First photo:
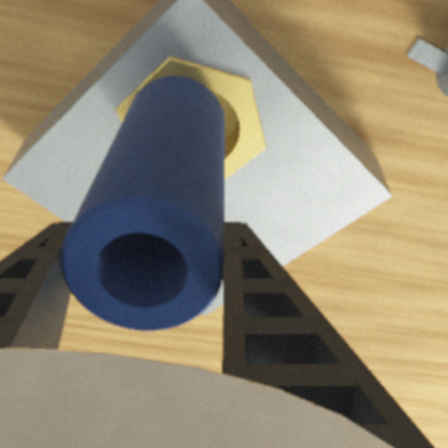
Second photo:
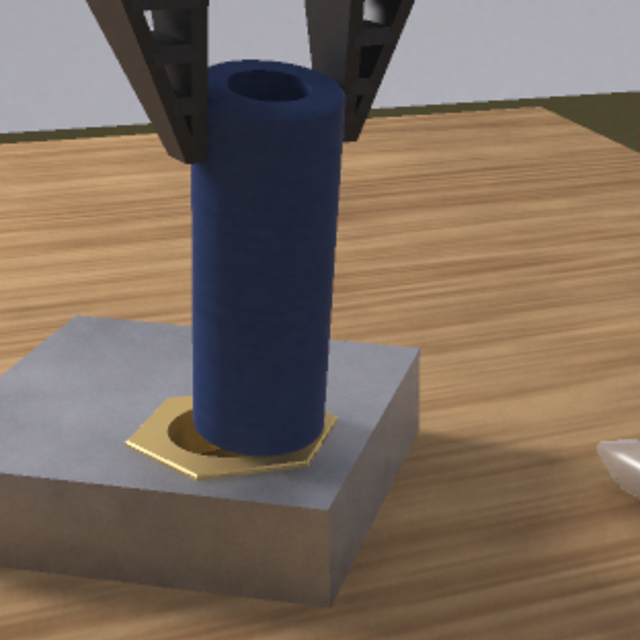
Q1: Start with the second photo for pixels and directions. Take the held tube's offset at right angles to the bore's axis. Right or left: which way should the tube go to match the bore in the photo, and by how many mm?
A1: Left, 6 mm
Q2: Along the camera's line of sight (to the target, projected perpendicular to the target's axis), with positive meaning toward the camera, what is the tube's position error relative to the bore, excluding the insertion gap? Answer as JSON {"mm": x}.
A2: {"mm": 1}
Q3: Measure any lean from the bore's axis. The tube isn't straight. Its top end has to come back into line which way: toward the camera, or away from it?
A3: away
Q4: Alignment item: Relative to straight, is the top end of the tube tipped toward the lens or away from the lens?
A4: The top end is tipped 9° toward the lens.
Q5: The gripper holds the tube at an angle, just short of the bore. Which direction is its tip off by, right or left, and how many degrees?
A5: Left, 4 degrees
